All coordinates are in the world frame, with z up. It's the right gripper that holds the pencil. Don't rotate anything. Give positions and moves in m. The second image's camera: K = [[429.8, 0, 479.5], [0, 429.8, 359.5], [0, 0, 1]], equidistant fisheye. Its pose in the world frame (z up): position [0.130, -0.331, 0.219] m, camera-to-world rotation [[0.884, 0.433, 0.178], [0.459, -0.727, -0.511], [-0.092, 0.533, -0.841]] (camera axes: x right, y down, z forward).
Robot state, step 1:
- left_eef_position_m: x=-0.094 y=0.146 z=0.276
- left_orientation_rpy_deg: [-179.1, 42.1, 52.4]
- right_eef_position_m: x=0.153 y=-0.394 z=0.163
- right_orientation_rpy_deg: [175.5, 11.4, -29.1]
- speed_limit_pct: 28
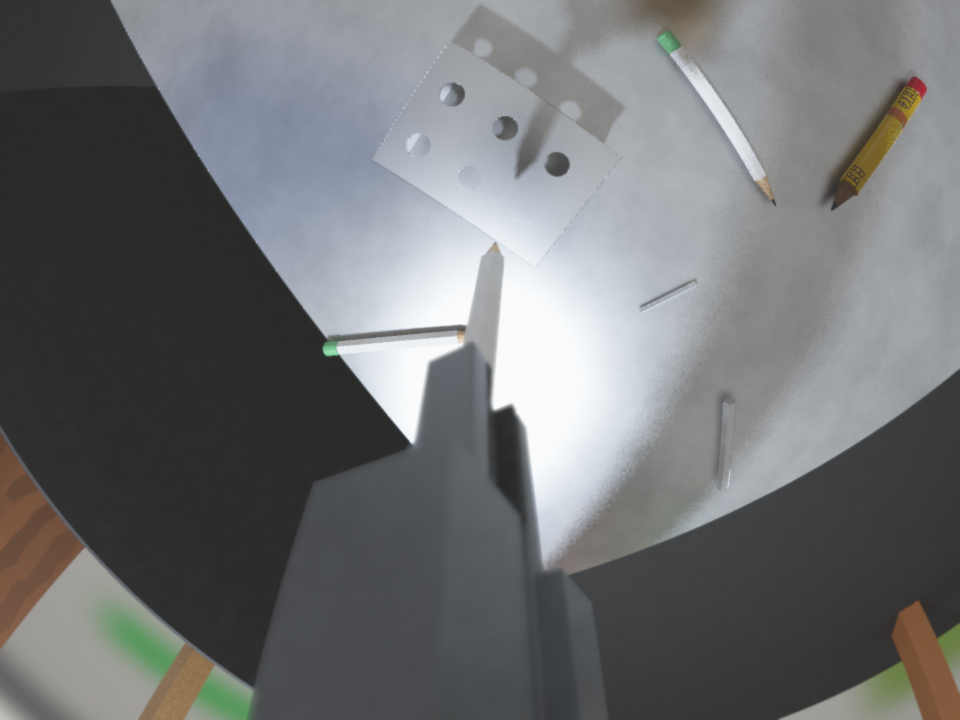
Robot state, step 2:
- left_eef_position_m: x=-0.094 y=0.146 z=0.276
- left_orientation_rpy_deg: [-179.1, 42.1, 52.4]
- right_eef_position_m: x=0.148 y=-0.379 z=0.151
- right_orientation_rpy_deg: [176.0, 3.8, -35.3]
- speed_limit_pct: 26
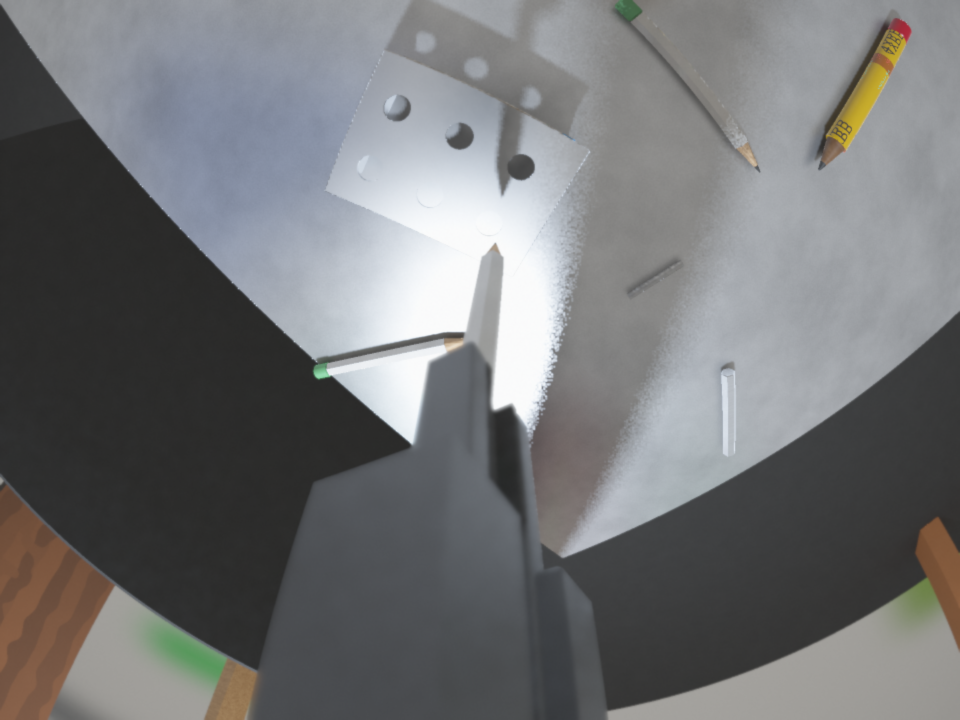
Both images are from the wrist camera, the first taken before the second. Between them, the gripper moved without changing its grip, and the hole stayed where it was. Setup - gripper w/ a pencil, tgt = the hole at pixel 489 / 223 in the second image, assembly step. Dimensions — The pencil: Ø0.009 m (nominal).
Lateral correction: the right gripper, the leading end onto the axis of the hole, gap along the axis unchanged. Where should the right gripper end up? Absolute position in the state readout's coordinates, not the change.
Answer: x=0.145 y=-0.379 z=0.151
